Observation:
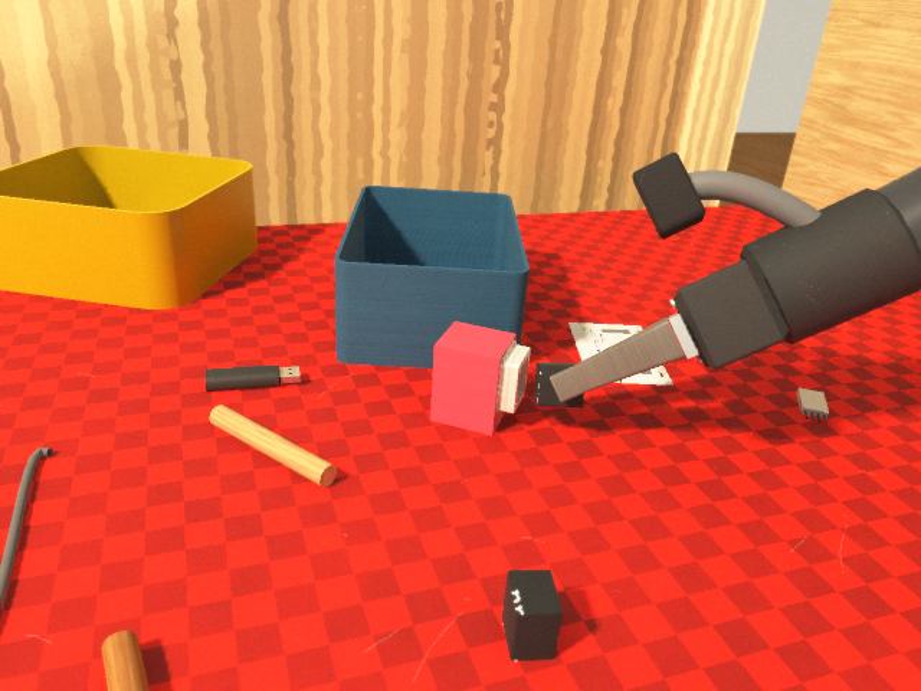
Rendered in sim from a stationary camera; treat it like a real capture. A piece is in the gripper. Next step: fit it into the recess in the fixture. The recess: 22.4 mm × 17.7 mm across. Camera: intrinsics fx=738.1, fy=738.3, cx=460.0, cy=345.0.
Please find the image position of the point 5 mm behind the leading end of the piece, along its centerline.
(546, 383)
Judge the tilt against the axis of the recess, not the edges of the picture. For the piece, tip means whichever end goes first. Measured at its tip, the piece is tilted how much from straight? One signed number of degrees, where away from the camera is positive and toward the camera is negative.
-16°
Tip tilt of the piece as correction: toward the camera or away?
As correction, the tip should be tilted 16° away from the camera.
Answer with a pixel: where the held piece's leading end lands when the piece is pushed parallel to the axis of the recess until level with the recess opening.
(521, 379)
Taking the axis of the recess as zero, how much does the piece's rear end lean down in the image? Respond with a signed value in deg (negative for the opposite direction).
-10
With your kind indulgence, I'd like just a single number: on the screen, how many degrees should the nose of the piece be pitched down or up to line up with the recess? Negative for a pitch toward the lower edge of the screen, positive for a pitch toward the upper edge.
+10°
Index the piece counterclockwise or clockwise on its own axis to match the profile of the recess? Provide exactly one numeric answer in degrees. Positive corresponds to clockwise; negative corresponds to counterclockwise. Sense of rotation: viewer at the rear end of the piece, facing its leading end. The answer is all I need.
-22
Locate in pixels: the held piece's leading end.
(537, 383)
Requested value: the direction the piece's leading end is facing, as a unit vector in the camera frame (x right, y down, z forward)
[-1.00, -0.05, -0.02]
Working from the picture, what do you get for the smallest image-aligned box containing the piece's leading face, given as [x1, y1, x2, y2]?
[534, 361, 540, 406]
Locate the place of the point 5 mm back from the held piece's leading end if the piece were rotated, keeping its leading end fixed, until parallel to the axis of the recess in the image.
(546, 385)
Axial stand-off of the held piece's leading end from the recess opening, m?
0.0088 m
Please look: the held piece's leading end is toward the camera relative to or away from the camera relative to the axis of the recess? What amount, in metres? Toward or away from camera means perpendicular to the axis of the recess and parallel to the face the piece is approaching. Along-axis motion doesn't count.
Unclear from this view: probably between 0.0130 m toward and 0.0060 m away. A closer look or another angle would help.
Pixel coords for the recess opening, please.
(522, 380)
